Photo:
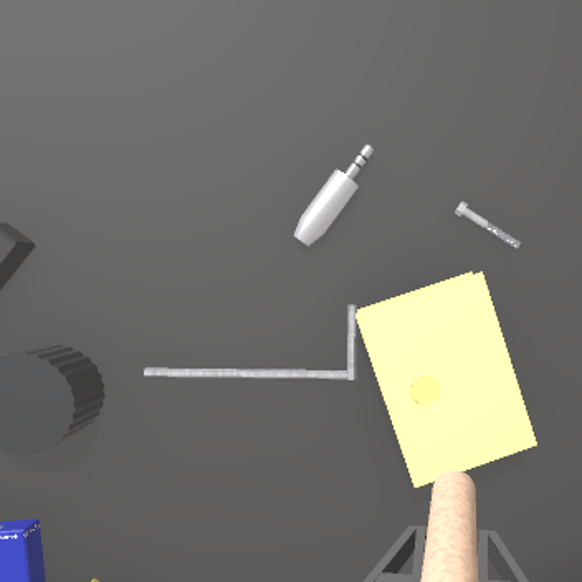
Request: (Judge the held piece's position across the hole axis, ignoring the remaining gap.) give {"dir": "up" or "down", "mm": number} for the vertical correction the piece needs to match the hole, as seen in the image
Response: {"dir": "up", "mm": 8}
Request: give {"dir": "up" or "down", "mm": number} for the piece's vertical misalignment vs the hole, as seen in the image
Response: {"dir": "down", "mm": 8}
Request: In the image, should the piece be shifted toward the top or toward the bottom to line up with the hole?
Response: Toward the top
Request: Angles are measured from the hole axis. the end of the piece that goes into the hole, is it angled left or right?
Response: right
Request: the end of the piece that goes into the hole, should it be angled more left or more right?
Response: left
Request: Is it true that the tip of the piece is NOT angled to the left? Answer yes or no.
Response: yes
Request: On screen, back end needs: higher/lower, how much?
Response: Higher, 5°
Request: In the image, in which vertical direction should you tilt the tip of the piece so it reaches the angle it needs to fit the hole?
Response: Down
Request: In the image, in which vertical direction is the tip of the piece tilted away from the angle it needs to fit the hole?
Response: Up
